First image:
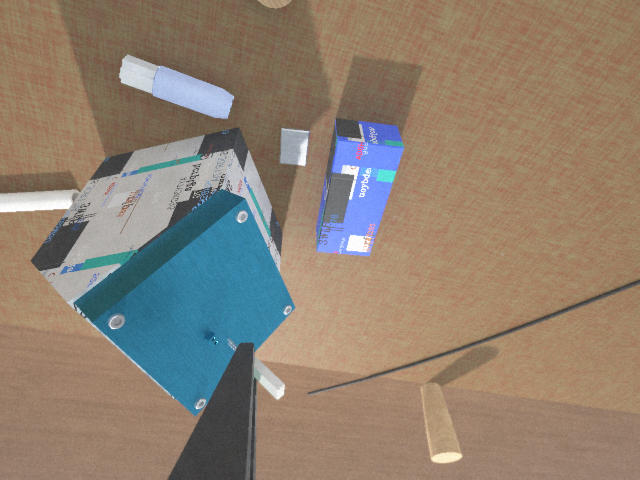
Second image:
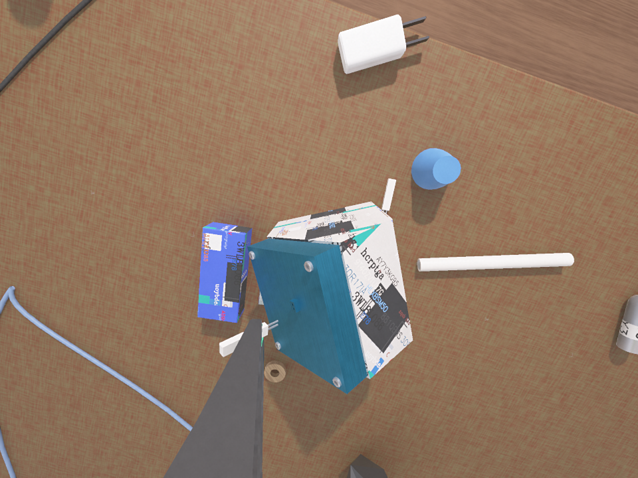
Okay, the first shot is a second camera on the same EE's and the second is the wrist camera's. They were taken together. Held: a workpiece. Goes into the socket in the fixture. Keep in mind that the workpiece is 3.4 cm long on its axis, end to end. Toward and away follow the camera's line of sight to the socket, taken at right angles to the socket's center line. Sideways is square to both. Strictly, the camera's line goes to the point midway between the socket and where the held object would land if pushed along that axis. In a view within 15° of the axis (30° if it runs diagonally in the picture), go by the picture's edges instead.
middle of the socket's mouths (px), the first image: [214, 341]
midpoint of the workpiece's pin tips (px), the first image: [228, 341]
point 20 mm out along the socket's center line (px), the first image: [242, 363]
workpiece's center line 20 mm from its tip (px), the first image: [258, 370]
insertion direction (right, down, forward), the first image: [-0.75, -0.31, 0.58]
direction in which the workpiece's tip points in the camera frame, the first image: [-0.73, -0.43, 0.53]
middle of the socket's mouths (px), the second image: [292, 306]
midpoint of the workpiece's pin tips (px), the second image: [277, 322]
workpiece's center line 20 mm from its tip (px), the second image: [245, 338]
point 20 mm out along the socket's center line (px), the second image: [262, 323]
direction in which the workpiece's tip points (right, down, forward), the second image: [0.73, -0.21, 0.65]
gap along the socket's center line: 10.3 mm
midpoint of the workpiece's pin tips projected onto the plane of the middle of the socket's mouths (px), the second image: [292, 314]
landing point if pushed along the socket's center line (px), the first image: [214, 330]
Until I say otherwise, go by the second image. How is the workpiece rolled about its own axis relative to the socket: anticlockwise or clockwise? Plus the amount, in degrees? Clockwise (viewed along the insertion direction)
Unclear from this view: probably between 47° clockwise and 7° clockwise. A closer look or another angle would help.
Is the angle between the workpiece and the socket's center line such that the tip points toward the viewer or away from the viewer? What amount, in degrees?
6° away
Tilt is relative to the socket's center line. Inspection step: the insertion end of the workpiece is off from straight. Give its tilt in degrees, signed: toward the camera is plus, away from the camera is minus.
-6°
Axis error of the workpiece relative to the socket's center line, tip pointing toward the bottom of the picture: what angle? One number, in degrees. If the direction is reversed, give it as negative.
4
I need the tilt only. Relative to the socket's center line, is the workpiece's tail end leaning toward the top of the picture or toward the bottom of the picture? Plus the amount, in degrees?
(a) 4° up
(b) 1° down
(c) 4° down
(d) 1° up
a
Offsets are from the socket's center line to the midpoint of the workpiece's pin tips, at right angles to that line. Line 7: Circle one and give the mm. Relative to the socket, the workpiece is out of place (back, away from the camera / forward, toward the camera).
Back, away from the camera, 4.9 mm
